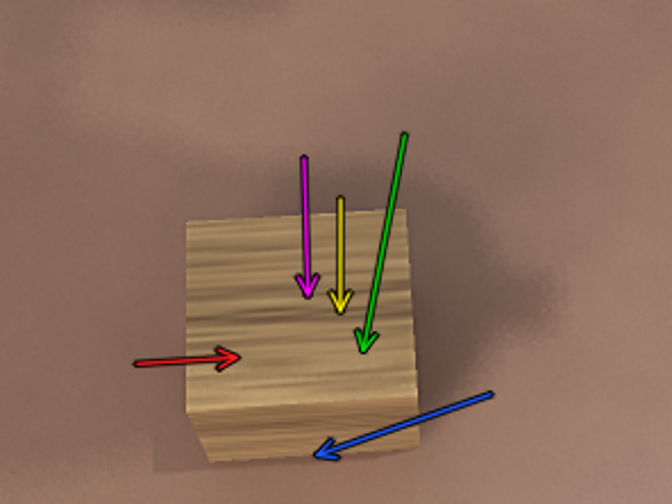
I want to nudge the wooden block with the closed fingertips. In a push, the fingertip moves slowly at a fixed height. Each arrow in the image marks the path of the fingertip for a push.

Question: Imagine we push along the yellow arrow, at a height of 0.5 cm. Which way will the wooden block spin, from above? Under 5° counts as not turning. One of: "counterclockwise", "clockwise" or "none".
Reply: clockwise
